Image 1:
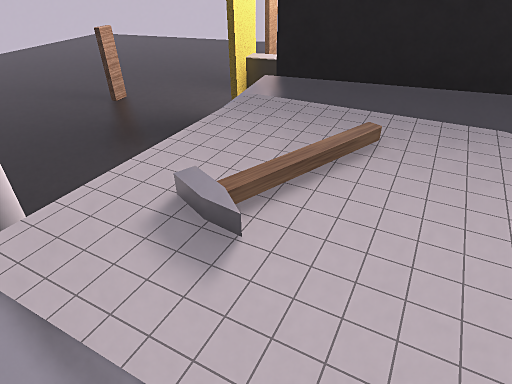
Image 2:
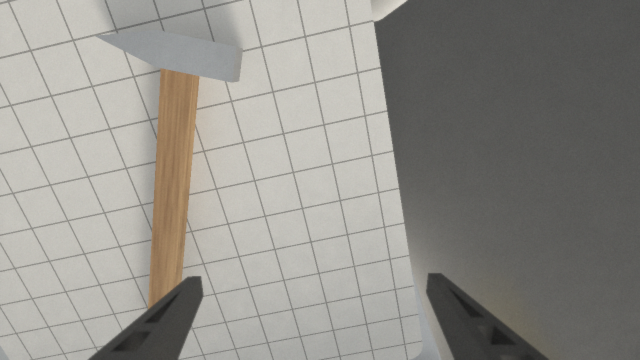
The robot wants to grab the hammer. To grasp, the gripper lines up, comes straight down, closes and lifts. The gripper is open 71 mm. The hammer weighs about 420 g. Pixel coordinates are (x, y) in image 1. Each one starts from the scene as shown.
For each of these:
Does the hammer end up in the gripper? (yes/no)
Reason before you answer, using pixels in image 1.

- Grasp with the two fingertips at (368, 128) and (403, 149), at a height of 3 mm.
Way in: clear.
The fingers overlap it by 15 mm from their tips.
They meet a corner or a slope.
That's too steep for friction to hold.
Answer: no

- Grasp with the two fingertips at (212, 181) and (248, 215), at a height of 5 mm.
Way in: clear.
The fingers overlap it by 13 mm from their tips.
Width at the pads: 23 mm
Once gripped, the pads press on it head-on.
Weight: about 420 g
Center of mass: (223, 189), 3 mm horizontally from the middle of where it's gripped
The pads can hold that.
Answer: yes

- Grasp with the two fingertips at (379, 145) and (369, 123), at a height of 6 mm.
Way in: clear.
The fingers overlap it by 13 mm from their tips.
They meet a corner or a slope.
That's too steep for friction to hold.
Answer: no
